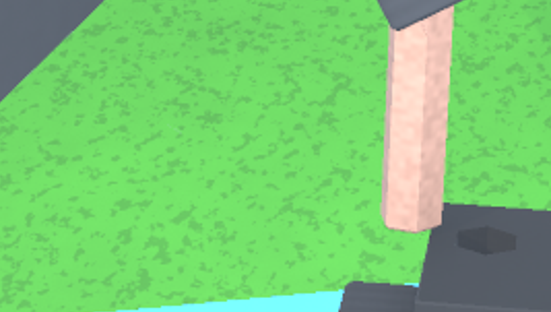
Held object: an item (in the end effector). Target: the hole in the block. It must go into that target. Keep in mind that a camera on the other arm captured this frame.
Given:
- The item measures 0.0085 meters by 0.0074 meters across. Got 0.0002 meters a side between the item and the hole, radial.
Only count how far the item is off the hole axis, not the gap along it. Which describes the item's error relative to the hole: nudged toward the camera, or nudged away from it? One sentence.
It's nudged away from the camera.

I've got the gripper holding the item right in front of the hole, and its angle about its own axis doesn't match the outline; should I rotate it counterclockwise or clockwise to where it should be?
Rotate it 16° clockwise.

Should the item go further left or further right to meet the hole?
right

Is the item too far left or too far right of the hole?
left

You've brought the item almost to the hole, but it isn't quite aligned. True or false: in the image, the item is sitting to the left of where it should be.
True
